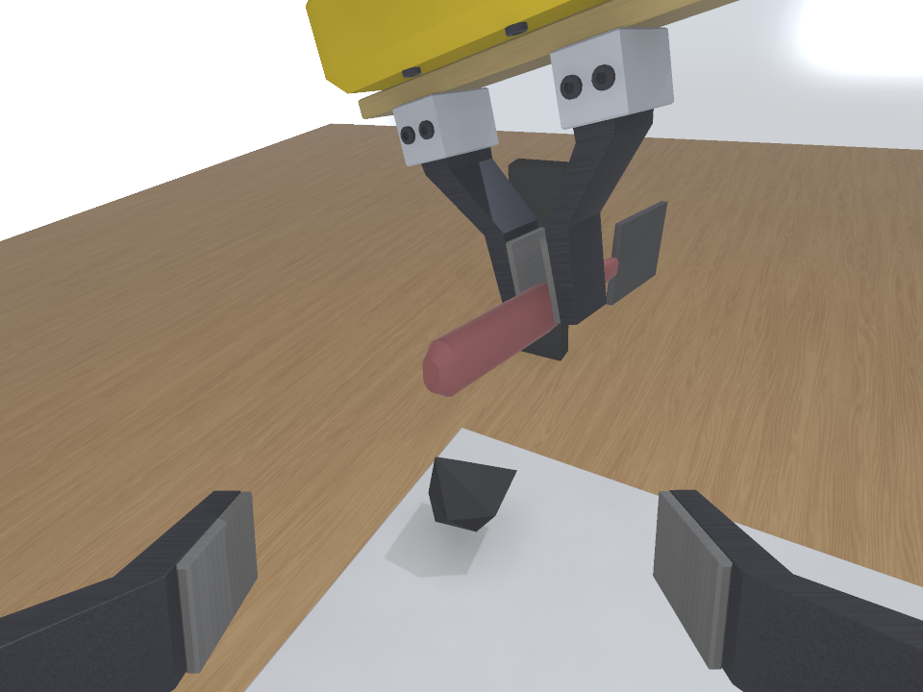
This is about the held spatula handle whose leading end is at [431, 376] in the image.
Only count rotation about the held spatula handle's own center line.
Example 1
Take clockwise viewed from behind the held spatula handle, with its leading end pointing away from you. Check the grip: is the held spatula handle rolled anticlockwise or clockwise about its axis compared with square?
Anticlockwise
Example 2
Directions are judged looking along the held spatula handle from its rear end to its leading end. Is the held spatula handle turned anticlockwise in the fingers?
Yes
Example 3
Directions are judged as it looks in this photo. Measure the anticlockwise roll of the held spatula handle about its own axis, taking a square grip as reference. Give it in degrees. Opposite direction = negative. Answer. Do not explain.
-15
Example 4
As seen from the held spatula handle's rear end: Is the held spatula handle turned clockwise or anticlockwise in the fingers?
Anticlockwise
